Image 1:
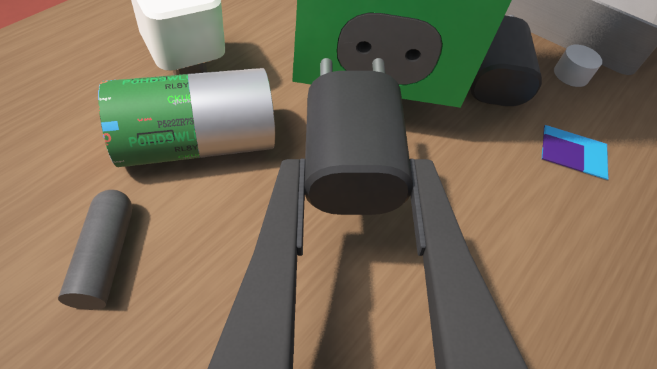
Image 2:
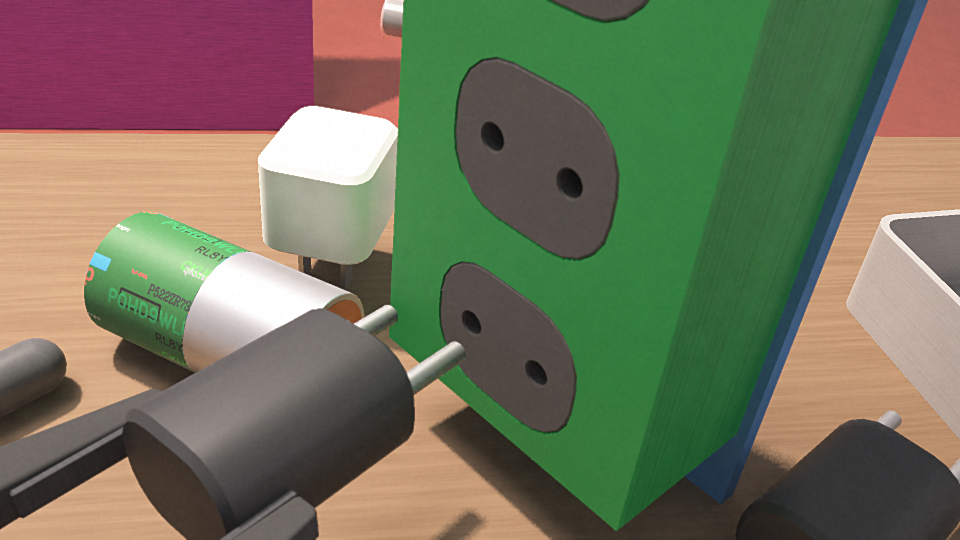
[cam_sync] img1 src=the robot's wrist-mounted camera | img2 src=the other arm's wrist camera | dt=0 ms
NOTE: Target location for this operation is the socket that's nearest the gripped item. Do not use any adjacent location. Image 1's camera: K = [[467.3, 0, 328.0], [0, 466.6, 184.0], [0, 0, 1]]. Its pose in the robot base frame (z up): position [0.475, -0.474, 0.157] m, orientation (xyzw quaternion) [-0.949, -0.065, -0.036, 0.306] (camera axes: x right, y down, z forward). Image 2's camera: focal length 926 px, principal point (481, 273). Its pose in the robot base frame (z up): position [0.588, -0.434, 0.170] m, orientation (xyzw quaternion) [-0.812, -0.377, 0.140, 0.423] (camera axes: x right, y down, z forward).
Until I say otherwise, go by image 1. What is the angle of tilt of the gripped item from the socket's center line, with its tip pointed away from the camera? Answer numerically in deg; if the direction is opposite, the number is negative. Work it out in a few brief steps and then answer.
If it were straight, the gripped item would be seen about 39° from end-on
It's seen about 40° from end-on
Its back end leans 40 - 39 = 1° further from the camera, so its tip points nearer to the camera
Final answer: -1
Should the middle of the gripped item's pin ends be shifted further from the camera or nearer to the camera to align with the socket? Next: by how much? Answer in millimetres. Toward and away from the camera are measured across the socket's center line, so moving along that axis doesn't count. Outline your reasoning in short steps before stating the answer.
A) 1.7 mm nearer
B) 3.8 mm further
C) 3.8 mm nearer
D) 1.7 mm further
Image 1: tip at (352, 62), socket at (388, 51)
Image 2: tip at (425, 331), socket at (502, 348)
Let g be the gap along the axis, d the offset away from image 1's camera, and s the offset to the right in image 1
s ≈ -13.2 mm
In image 1 it looks 3.8 mm out along the axis: 0.61 g + 0.79 d + 0.05 s = 3.8
In image 2 it looks -10.8 mm across the axis (down is positive): 0.69 d + 0.73 s = -10.8
Solving: g = 9.5 mm, d = -1.7 mm
Final answer: D
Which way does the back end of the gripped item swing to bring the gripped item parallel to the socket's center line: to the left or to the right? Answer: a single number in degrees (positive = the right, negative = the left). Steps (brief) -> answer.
Tip at (352, 62)
50 mm back along its center line: (357, 169)
If it were straight, that would be at (340, 168)
The difference has a component of 16.6 px to the right
At about 3.27 px/mm, that's 16.6 / 3.27 = 5.1 mm
Its back end leans asin(5.1 / 50) = 6° that way, so its tip points to the left
Final answer: -6
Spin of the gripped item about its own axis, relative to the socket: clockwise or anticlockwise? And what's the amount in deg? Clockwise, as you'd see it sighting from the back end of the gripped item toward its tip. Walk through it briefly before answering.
Across its tip, its midline runs from (320, 62) to (383, 62)
Matched to the socket, that would run from (321, 59) to (383, 64)
So it's rolled about 6° anticlockwise
Final answer: Anticlockwise, 6°
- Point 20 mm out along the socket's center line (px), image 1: (386, 87)
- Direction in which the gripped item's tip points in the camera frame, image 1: [0.00, -0.81, 0.58]
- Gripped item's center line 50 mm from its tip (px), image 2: (221, 461)
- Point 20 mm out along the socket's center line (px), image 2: (427, 390)
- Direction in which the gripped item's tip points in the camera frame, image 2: [0.66, -0.41, 0.64]
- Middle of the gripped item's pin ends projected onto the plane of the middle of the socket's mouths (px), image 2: (459, 313)
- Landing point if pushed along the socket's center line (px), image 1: (354, 45)
